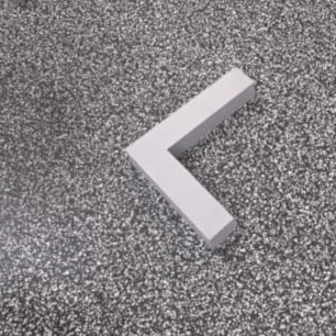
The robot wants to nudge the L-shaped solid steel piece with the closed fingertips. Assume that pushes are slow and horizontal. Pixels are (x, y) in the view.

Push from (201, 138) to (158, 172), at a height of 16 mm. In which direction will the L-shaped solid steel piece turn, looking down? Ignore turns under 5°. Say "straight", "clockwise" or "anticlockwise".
straight
